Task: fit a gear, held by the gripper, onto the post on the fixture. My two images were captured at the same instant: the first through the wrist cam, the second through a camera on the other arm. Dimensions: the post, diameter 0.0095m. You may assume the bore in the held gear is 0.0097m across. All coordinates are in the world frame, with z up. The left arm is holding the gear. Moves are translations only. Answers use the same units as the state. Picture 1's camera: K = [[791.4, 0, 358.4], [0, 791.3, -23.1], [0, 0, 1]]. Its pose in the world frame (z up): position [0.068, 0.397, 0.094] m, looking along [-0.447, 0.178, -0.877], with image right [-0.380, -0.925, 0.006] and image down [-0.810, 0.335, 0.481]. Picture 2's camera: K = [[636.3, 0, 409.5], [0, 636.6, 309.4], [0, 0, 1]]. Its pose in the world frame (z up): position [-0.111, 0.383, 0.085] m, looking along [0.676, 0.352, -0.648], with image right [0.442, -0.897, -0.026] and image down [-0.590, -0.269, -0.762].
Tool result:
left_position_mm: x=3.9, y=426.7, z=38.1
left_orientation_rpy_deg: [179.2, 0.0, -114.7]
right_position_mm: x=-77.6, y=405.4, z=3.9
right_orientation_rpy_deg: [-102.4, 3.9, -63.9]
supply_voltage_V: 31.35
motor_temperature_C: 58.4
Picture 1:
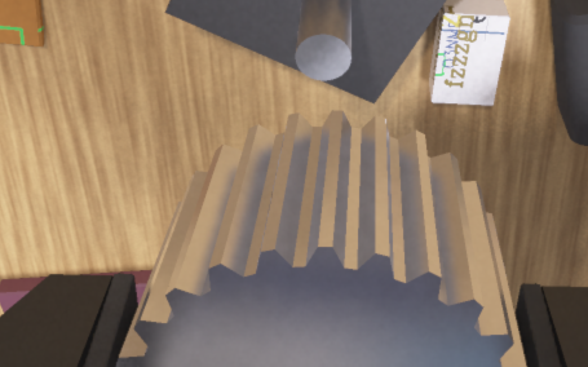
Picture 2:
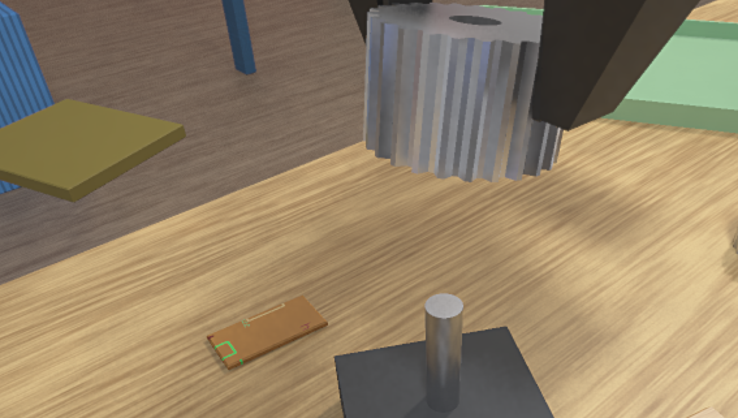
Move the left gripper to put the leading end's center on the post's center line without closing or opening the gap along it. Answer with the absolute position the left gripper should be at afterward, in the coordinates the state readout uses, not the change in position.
x=3.7, y=429.8, z=38.1
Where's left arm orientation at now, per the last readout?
[179.2, 0.0, -114.7]
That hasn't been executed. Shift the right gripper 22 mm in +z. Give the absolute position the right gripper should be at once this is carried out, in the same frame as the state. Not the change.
x=-77.6, y=405.4, z=25.9
